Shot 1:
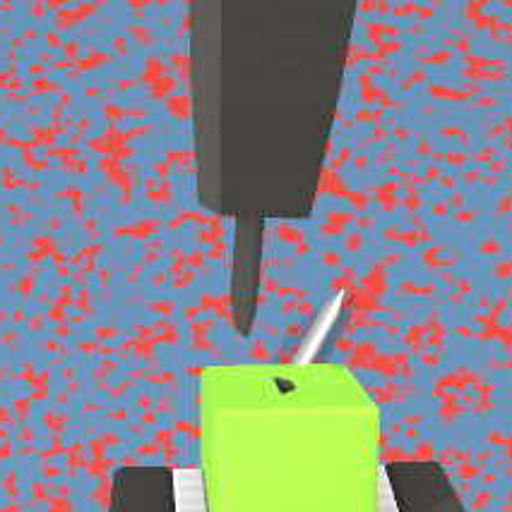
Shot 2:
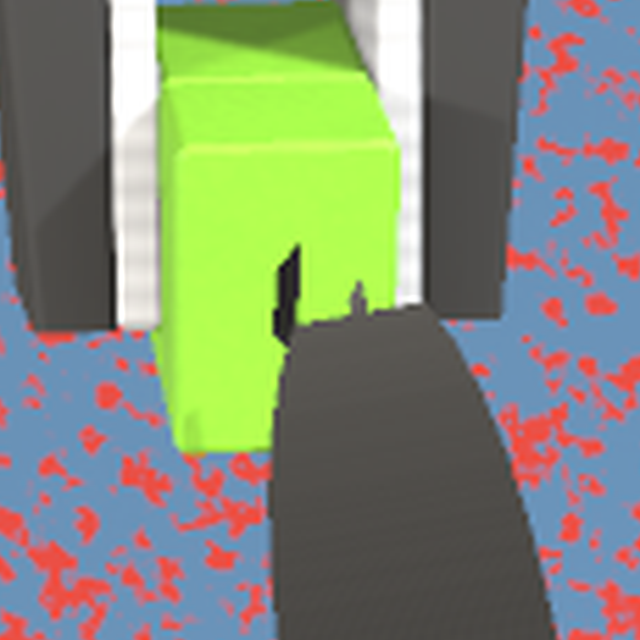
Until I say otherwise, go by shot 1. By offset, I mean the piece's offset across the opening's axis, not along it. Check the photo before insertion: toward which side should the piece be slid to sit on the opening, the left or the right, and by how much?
The right, 3.1 mm

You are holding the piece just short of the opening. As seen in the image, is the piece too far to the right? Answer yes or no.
No

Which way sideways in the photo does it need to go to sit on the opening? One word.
right

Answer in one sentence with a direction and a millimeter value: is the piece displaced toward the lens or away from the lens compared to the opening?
It is displaced 1.2 mm toward the lens.

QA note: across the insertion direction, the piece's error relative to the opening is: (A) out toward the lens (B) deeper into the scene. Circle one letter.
A

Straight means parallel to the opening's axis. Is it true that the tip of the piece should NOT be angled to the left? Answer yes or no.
yes

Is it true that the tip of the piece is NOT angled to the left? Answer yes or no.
no
